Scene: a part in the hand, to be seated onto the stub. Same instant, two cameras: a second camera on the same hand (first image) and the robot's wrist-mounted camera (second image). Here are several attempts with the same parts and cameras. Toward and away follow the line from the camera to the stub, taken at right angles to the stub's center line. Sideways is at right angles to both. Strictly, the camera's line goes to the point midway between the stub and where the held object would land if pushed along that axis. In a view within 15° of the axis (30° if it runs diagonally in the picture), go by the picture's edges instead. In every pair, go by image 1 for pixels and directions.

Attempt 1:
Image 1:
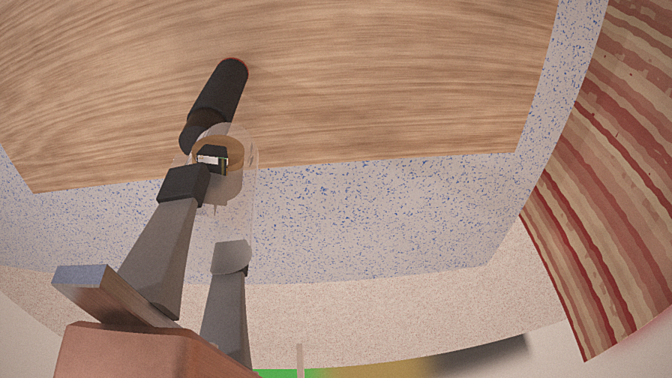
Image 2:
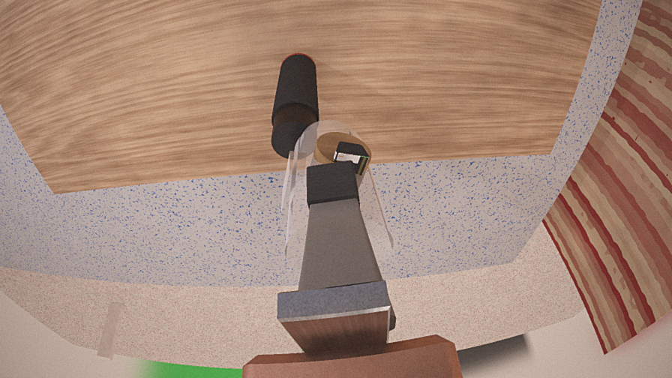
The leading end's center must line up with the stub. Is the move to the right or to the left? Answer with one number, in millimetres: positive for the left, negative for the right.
17.1

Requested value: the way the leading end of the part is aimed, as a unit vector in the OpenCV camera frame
[-0.08, -0.70, 0.71]

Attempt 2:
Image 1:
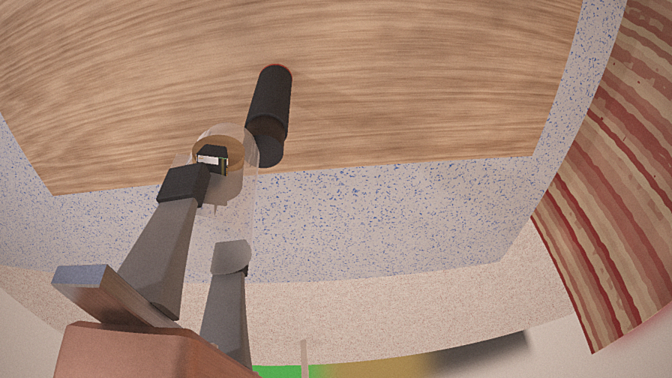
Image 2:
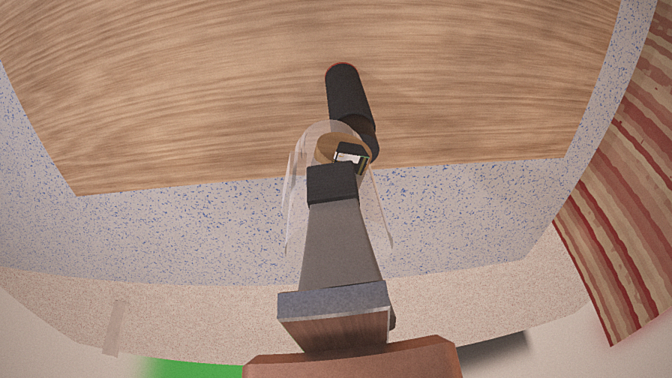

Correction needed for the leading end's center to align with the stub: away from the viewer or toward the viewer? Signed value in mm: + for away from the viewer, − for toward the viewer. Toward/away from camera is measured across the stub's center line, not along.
3.5

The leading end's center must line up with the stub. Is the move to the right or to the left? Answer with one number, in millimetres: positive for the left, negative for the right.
-19.9

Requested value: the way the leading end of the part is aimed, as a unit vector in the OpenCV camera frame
[-0.07, -0.70, 0.71]
